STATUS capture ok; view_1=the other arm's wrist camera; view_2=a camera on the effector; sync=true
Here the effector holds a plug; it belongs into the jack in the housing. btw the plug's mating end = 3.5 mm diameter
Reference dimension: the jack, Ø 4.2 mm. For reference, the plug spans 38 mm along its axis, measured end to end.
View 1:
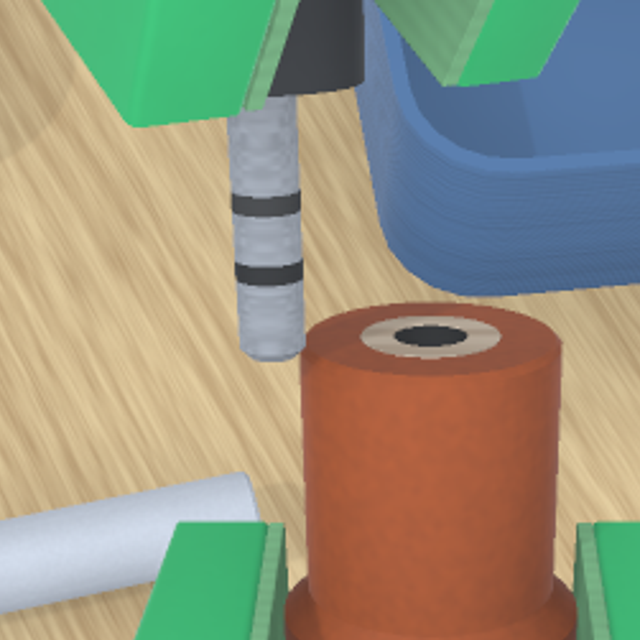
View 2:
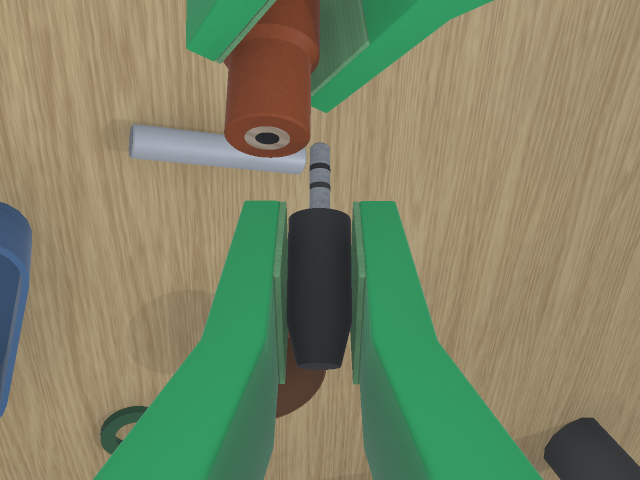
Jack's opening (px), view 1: (430, 336)
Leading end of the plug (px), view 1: (273, 355)
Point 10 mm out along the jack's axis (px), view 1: (430, 151)
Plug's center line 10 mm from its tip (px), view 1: (264, 163)
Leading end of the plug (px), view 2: (320, 145)
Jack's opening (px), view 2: (267, 138)
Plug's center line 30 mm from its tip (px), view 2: (319, 315)
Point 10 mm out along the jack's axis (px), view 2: (265, 191)
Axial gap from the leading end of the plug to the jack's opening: 0.2 mm
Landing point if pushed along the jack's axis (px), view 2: (320, 145)
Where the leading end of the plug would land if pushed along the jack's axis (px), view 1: (273, 358)
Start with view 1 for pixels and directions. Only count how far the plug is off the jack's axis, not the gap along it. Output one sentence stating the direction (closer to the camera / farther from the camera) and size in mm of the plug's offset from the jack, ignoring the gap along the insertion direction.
The plug is 3.5 mm closer to the camera.
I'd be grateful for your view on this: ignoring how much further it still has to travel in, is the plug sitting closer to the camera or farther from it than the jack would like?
closer
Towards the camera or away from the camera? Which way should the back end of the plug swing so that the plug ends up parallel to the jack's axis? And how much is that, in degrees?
0°
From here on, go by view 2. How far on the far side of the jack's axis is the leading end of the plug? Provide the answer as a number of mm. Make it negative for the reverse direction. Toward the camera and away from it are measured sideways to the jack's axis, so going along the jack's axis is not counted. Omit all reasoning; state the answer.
1.9
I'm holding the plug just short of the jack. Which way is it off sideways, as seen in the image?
Right.
